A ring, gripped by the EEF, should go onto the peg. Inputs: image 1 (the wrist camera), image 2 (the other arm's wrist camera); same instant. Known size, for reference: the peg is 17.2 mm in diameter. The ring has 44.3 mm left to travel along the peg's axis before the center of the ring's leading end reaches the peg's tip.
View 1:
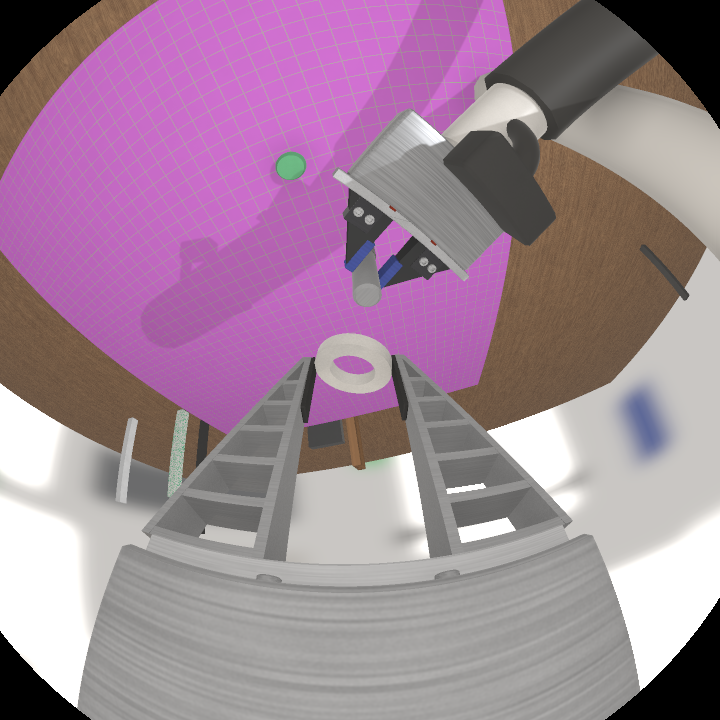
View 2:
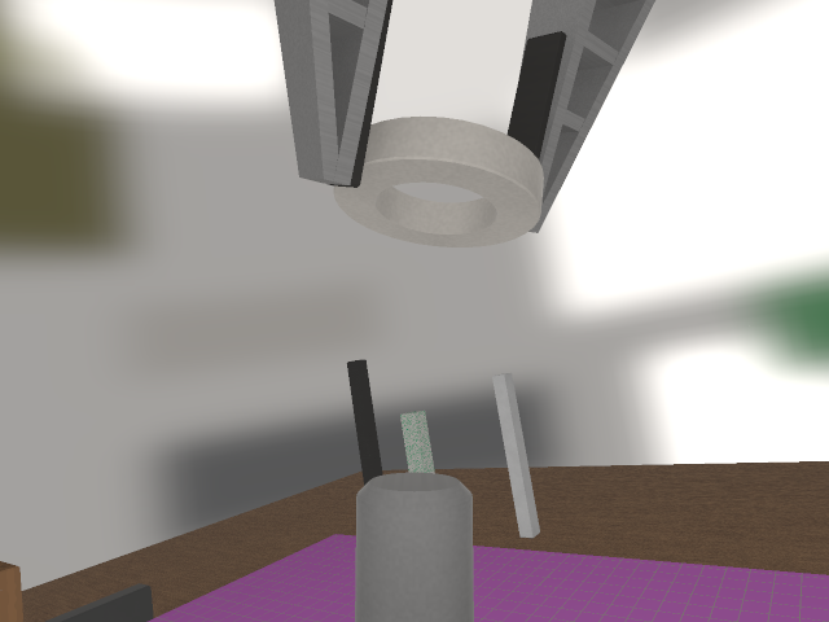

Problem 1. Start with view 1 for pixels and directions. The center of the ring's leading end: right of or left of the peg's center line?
Left
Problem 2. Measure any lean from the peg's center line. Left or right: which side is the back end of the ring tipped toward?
Left
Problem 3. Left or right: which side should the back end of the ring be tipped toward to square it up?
Right
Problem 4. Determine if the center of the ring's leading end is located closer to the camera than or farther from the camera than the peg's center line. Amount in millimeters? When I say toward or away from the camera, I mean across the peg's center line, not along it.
Farther, 4.5 mm
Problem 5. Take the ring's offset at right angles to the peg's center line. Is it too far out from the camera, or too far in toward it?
Too far out from the camera, 4.5 mm.
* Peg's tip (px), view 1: (367, 297)
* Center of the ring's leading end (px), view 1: (354, 360)
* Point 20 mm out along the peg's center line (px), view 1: (369, 319)
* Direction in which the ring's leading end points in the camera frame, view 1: [0.16, -0.76, 0.63]
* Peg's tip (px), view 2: (414, 481)
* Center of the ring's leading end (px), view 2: (435, 211)
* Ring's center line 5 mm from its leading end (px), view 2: (438, 185)
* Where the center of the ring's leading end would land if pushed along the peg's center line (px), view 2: (436, 469)
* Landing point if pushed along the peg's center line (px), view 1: (352, 304)
